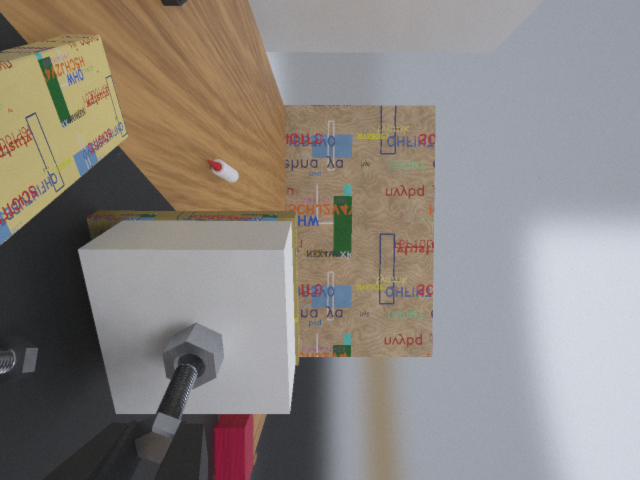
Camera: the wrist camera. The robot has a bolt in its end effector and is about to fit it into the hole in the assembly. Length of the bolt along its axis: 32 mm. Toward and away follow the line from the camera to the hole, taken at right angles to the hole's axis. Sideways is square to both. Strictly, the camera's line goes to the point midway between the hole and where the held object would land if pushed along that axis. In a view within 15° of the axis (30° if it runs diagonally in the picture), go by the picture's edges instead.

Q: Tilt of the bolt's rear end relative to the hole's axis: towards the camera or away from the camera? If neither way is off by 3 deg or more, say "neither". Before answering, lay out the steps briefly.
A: If it were straight, the bolt would be seen about 42° from end-on
It's seen about 42° from end-on
Its rear end leans 42 - 42 = 0°
=> neither
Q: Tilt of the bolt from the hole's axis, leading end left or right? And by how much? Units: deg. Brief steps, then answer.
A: Leading end at (186, 372)
30 mm back along its center line: (157, 442)
If it were straight, that would be at (153, 440)
The difference has a component of 5.1 px right
At about 3.53 px/mm, that's 5.1 / 3.53 = 1.4 mm
Its rear end leans asin(1.4 / 30) = 3° that way, so its leading end points left
=> Left, 3 deg
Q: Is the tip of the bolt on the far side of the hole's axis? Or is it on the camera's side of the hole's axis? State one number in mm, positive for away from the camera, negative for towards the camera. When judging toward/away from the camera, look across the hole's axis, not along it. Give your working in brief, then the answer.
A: Leading end at (186, 372), hole at (189, 366)
Gap along the axis ≈ 3.1 mm
Pushed straight in, it lands at (189, 366)
Its miss has a component of 0.6 px away from the camera
Scale that way ≈ 2.23 px/mm
Offset = 0.6 / 2.23 = 0.3 mm
=> +0.3
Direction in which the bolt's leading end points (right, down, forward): [-0.04, -0.38, 0.92]
